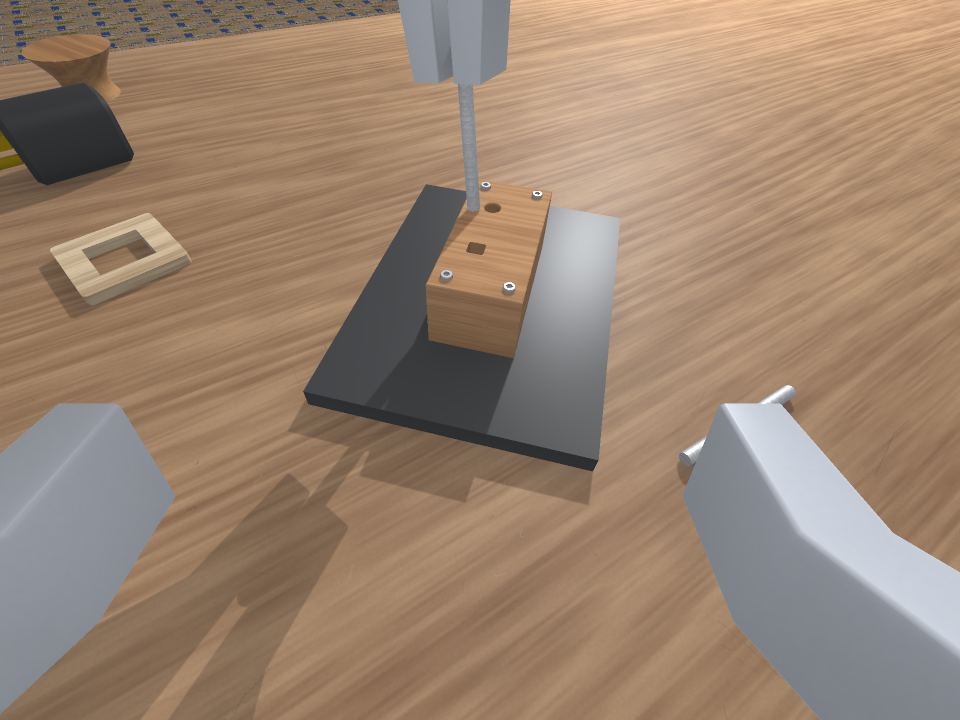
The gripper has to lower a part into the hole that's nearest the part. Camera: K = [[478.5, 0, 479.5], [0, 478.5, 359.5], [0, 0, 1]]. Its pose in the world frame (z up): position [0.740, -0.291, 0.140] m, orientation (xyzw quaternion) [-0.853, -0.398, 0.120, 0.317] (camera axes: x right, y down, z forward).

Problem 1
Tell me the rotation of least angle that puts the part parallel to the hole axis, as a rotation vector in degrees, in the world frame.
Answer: [2, 11, 0]

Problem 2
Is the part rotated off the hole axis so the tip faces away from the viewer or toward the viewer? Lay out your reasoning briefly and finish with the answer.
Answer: If it were straight, the part would be seen about 57° from end-on
It's seen about 66° from end-on
Its tail end leans 66 - 57 = 9° away from the viewer, so its tip points toward the viewer
Answer: Toward

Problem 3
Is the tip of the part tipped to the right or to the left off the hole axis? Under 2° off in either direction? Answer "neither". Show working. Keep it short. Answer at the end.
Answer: Tip at (473, 208)
30 mm back along its center line: (468, 124)
If it were straight, that would be at (477, 129)
The difference has a component of 9.7 px to the left
At about 2.96 px/mm, that's 9.7 / 2.96 = 3.3 mm
Its tail end leans asin(3.3 / 30) = 6° that way, so its tip points to the right
Answer: Right

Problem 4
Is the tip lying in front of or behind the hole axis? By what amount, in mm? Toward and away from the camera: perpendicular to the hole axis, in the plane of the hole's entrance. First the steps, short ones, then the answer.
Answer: Tip at (473, 208), hole at (492, 207)
Gap along the axis ≈ 0.6 mm
Pushed straight in, it lands at (473, 209)
Its miss has a component of 3.5 px toward the viewer
Scale that way ≈ 1.48 px/mm
Offset = 3.5 / 1.48 = 2.4 mm
Answer: 2.4 mm in front

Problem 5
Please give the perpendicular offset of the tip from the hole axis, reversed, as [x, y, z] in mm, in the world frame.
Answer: [3.2, 6.8, 0.0]

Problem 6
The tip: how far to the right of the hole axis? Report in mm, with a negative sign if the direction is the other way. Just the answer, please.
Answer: -7.2

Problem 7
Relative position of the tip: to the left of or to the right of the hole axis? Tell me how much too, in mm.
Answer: 7.2 mm left

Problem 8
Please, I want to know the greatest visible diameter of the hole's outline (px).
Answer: 16

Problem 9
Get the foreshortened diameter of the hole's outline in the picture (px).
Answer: 9

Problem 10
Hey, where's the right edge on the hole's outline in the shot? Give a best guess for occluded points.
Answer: (500, 208)

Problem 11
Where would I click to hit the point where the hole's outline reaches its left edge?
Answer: (484, 207)

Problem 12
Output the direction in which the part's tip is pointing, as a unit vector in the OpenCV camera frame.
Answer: [0.06, 0.75, 0.66]

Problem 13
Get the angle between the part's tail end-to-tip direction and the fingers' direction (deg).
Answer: 0

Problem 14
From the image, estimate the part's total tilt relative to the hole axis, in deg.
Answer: 11
